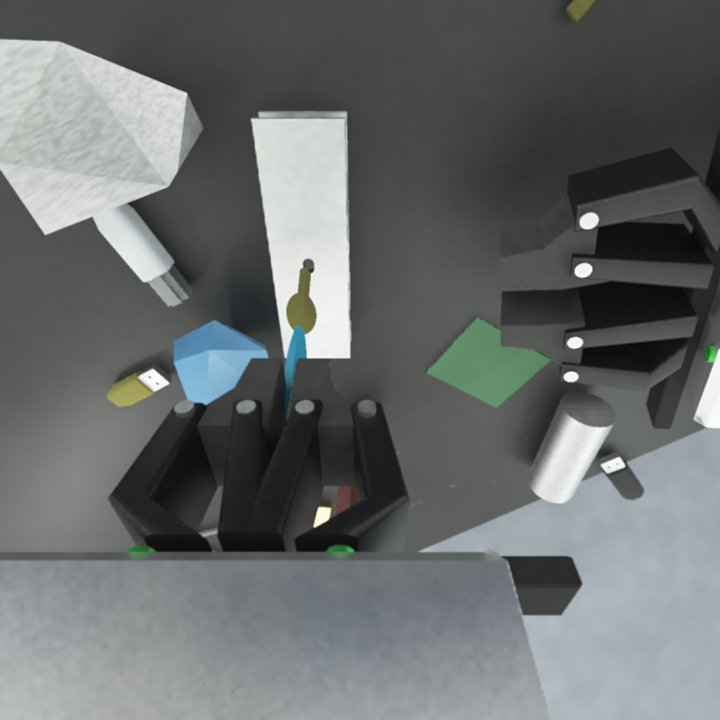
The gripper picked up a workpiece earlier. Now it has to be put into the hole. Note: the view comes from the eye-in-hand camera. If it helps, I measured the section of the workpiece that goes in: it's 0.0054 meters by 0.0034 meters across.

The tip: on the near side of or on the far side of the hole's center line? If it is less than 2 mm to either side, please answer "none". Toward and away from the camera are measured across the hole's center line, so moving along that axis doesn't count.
near side

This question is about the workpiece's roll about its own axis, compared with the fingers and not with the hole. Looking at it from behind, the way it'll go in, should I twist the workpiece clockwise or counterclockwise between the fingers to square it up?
clockwise

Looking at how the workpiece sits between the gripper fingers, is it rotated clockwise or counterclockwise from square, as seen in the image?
Counterclockwise

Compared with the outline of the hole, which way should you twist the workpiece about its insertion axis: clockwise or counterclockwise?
Twist it clockwise.

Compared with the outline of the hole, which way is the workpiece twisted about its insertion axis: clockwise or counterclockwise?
It's twisted counterclockwise.

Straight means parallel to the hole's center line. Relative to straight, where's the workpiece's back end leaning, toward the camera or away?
It's leaning away from the camera.

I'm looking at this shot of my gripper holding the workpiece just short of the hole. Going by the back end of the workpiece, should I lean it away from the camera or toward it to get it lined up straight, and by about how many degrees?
Toward the camera, 16°

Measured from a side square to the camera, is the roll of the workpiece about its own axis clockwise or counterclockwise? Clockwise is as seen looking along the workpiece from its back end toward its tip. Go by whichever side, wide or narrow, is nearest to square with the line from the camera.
counterclockwise

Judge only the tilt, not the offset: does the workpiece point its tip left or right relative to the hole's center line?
left

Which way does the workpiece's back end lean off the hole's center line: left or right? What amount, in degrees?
5° right

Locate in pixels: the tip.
[305, 272]

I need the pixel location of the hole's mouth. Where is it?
[308, 266]

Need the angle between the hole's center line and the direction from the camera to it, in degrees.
27

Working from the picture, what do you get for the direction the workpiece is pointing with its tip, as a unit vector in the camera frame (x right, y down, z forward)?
[-0.01, -0.81, 0.58]

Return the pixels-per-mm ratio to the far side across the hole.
2.2

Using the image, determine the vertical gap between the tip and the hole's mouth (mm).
11.9

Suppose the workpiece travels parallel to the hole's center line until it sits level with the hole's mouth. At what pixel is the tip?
[308, 258]

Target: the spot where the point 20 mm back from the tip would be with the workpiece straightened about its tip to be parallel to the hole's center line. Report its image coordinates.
[299, 299]
